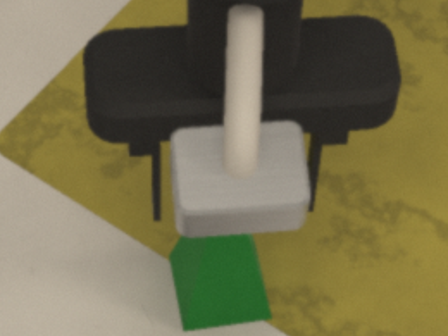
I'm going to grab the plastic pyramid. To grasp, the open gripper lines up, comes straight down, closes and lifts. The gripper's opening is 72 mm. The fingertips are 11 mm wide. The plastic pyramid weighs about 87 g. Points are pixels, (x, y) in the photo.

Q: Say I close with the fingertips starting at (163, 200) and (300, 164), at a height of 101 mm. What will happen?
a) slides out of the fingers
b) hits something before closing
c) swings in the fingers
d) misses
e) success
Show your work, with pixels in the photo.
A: Way in: clear.
The fingers overlap it by 8 mm from their tips.
Width at the pads: 7 mm
Once gripped, the pads press on it about 10° from head-on.
Weight: about 87 g
Center of mass: (221, 258), 0 mm horizontally from the middle of where it's gripped
The pads can hold that.
Answer: e
